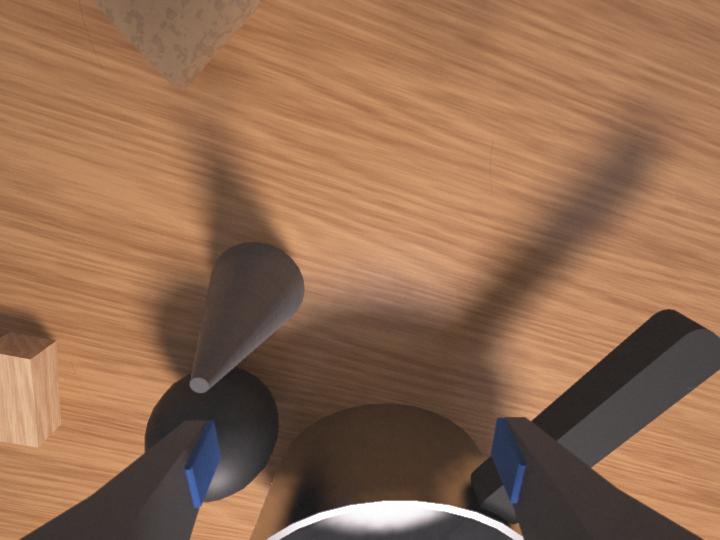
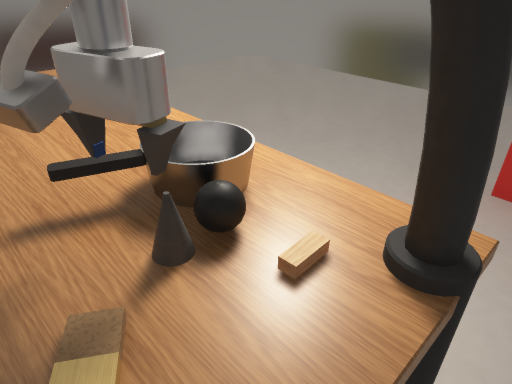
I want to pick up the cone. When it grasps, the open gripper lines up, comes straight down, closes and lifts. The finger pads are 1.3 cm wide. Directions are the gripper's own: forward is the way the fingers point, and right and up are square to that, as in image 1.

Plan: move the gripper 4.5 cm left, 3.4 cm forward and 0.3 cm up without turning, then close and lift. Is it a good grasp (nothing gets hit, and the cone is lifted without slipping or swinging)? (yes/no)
yes

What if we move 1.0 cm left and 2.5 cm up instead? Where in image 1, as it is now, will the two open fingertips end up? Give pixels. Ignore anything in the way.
(159, 358) and (465, 355)

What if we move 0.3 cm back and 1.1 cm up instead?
(206, 414) and (504, 411)
